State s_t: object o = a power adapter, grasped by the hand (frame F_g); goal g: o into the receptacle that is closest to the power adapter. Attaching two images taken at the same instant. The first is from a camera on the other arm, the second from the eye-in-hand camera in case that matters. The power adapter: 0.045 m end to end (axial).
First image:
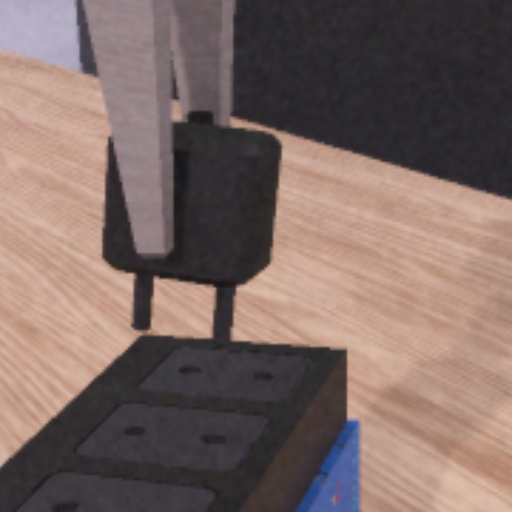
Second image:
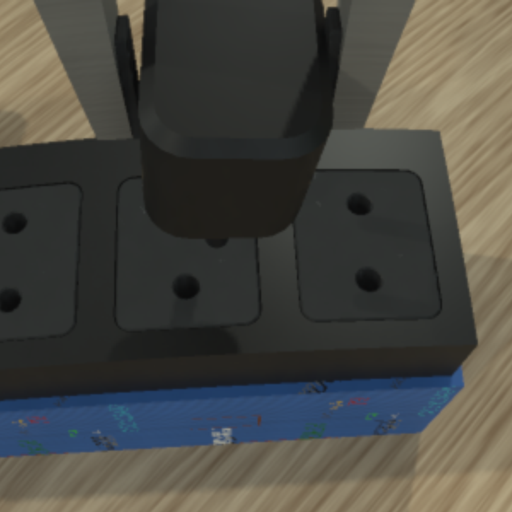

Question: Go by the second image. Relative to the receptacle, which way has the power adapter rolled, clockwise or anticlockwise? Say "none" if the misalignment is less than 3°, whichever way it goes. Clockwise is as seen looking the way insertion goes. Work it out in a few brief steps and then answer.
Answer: Across its tip, its midline runs from [204, 192] to [226, 192]
Matched to the receptacle, that would run from [204, 193] to [226, 192]
So it's rolled about 0°
Answer: none

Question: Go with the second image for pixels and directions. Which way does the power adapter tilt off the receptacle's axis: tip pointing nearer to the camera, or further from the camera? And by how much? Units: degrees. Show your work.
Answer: Tip at [215, 192]
30 mm back along its center line: [227, 105]
If it were straight, that would be at [213, 90]
The difference has a component of 15.2 px nearer to the camera
At about 4.84 px/mm, that's 15.2 / 4.84 = 3.1 mm
Its back end leans asin(3.1 / 30) = 6° that way, so its tip points further from the camera
Answer: Further, 6°

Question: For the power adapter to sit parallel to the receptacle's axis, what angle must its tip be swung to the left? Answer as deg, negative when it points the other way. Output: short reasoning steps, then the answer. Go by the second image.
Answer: Tip at [215, 192]
30 mm back along its center line: [227, 105]
If it were straight, that would be at [213, 90]
The difference has a component of 13.6 px to the right
At about 6.55 px/mm, that's 13.6 / 6.55 = 2.1 mm
Its back end leans asin(2.1 / 30) = 4° that way, so its tip points to the left
Answer: -4
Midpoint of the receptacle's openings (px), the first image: [174, 434]
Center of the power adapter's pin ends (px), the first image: [180, 336]
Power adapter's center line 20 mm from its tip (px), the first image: [187, 248]
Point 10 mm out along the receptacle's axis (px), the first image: [171, 393]
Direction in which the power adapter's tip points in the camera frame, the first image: [-0.05, 0.94, 0.35]
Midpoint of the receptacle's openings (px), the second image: [186, 246]
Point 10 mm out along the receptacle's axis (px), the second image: [183, 223]
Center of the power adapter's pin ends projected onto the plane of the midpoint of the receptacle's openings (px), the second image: [217, 246]
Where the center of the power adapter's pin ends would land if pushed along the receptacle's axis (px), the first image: [185, 422]
